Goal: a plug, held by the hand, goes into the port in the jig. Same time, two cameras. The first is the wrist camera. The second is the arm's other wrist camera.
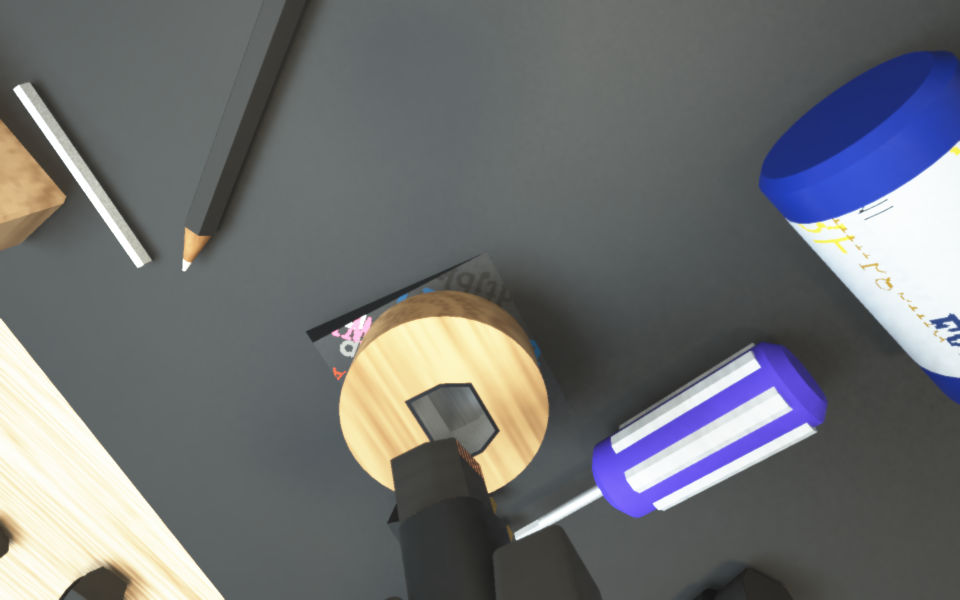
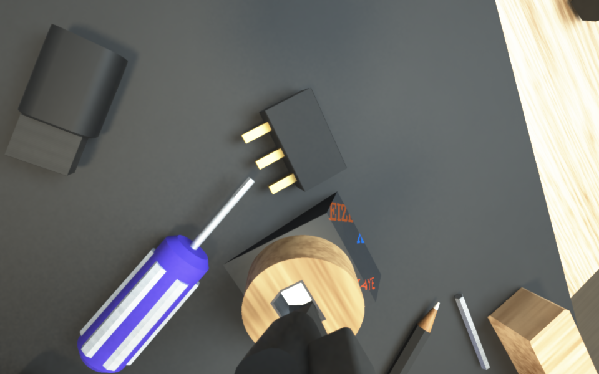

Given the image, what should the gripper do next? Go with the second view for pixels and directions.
Tilt the plug's rear end 11.3 degrees right and 22.7 degrees away from the camera, pivoting on its leading end. Shift the plug 3 mm left and 1 mm away from the camera. Then guide it straight in.
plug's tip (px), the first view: (439, 464)
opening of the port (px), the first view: (456, 421)
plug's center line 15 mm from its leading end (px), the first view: (454, 530)
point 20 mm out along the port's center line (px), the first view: (455, 472)
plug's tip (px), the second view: (307, 334)
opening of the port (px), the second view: (296, 308)
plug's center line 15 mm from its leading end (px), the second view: (299, 350)
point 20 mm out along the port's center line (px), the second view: (298, 345)
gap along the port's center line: 16 mm
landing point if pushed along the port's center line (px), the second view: (305, 306)
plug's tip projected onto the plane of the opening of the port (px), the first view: (441, 425)
